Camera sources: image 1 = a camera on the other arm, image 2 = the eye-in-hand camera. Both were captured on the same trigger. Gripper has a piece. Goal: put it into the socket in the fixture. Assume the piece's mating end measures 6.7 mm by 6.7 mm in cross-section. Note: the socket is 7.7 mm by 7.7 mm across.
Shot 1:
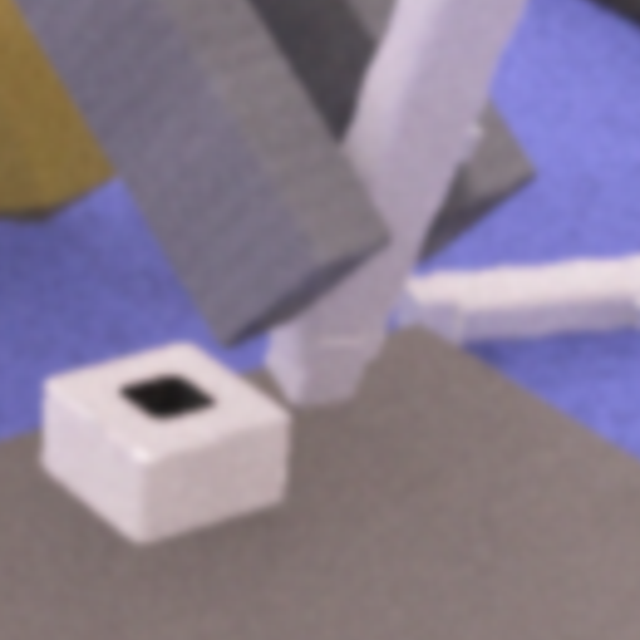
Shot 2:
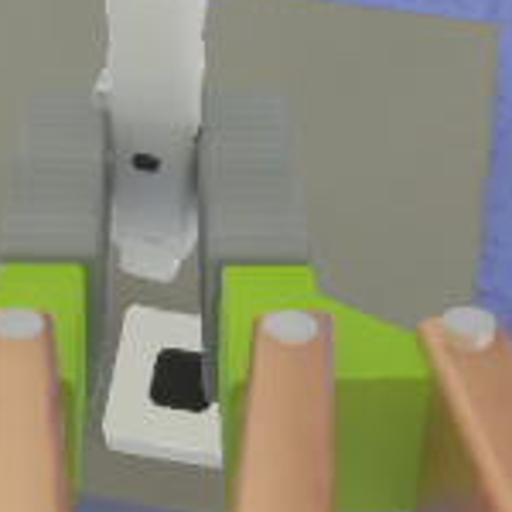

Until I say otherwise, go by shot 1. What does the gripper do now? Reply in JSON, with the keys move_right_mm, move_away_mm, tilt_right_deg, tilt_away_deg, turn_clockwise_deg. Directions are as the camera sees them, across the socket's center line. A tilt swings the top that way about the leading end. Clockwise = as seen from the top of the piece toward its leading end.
{"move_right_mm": -13.1, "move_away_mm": 6.6, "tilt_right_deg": -13, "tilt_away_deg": 14, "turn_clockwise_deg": -7}
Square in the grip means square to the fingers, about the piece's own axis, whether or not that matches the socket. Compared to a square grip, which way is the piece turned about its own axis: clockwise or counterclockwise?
clockwise
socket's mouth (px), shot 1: [167, 396]
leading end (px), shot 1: [308, 378]
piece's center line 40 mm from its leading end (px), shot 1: [446, 39]
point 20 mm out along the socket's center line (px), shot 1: [179, 208]
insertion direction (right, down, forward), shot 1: [-0.03, 0.92, 0.38]
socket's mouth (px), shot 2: [183, 380]
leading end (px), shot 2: [153, 257]
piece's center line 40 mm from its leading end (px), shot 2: [155, 30]
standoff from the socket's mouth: 0.007 m
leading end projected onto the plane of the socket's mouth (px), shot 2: [155, 273]
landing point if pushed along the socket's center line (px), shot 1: [302, 442]
